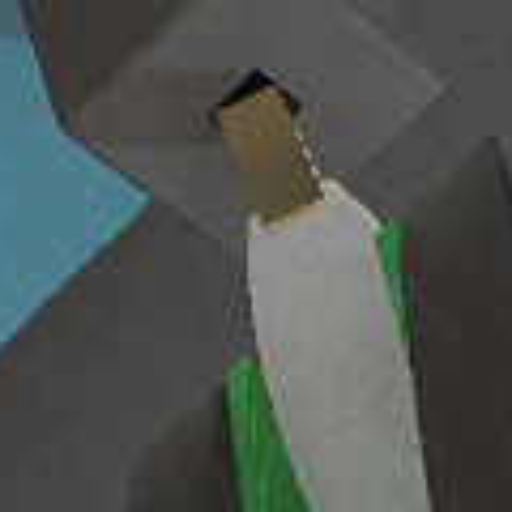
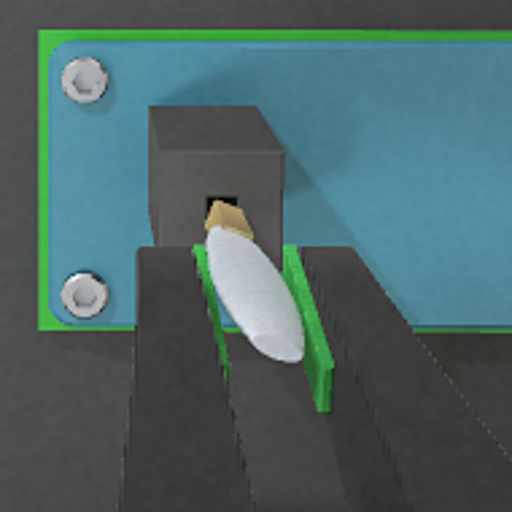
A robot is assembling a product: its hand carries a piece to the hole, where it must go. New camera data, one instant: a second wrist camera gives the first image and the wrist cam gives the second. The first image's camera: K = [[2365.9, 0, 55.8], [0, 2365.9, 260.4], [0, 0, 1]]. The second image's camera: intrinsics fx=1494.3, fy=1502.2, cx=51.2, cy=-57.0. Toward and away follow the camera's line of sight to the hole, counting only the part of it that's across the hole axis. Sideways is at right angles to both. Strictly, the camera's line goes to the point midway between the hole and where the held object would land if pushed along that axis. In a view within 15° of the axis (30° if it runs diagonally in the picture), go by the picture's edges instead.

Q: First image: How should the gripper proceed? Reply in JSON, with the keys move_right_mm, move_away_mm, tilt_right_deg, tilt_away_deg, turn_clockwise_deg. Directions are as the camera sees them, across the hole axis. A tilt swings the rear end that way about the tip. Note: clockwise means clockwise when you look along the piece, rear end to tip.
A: {"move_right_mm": 0.1, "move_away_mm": 0.2, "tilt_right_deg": 1, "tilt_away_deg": 0, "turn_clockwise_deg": -22}
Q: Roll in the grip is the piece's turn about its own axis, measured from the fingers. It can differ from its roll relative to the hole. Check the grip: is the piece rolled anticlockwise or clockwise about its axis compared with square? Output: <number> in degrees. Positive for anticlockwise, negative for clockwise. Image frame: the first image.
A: -22
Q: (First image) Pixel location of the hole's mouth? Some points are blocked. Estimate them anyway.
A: [255, 112]
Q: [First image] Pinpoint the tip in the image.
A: [257, 121]
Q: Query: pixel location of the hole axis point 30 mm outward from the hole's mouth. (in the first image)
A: [403, 430]
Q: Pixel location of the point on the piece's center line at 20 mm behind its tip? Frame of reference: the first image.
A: [344, 324]
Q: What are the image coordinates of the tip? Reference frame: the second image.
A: [222, 216]
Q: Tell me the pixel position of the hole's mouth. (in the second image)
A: [221, 212]
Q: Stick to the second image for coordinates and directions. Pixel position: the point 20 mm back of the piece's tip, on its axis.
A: [242, 265]
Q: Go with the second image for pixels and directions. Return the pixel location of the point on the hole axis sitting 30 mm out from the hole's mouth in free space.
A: [248, 285]
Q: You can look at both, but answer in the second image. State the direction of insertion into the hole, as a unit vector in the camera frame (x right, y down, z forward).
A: [0.02, -0.09, 1.00]
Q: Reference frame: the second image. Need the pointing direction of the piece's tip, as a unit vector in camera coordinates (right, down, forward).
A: [0.00, -0.09, 1.00]
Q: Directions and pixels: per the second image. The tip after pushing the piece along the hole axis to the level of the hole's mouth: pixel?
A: [221, 213]
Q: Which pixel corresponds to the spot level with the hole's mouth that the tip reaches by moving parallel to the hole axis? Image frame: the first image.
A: [252, 110]
